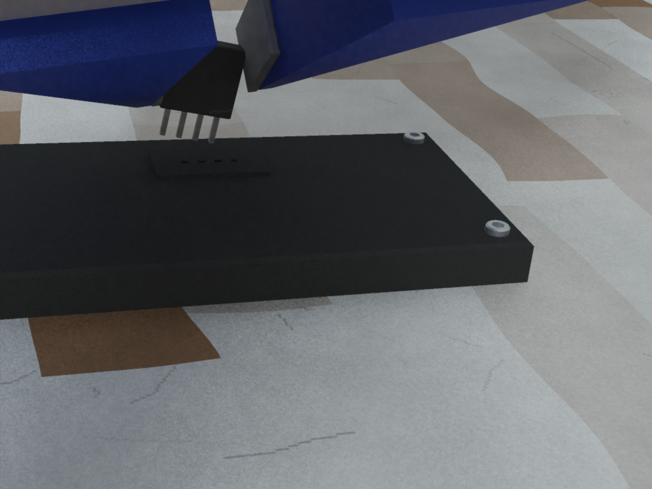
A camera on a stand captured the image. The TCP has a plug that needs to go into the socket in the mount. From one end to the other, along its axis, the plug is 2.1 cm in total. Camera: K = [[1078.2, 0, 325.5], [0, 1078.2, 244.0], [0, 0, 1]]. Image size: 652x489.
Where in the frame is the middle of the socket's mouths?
[209, 160]
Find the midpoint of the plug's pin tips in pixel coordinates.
[186, 138]
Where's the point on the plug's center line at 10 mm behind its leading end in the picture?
[197, 93]
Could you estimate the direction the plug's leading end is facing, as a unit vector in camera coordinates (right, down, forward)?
[-0.27, 0.88, 0.38]
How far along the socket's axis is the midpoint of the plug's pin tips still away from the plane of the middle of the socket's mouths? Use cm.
0.5 cm
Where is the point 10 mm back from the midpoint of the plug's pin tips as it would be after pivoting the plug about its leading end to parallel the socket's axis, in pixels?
[187, 92]
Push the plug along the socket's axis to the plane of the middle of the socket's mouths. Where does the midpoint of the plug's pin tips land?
[186, 159]
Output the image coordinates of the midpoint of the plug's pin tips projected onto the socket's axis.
[210, 140]
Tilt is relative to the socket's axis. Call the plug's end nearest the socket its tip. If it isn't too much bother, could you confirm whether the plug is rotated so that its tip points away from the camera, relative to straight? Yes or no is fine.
No
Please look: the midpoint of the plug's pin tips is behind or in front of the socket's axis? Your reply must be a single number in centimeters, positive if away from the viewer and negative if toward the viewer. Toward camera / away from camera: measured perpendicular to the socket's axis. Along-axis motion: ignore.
0.1
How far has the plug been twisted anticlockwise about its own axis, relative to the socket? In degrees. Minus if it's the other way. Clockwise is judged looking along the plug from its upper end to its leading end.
0.8
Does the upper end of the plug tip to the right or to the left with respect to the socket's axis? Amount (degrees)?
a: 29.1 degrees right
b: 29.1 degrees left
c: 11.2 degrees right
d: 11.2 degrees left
c
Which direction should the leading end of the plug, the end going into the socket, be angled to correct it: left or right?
right
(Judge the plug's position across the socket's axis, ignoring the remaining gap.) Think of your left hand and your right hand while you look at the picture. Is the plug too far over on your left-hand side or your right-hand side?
It's too far over on the left-hand side.
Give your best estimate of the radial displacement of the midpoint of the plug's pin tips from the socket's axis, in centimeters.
0.5
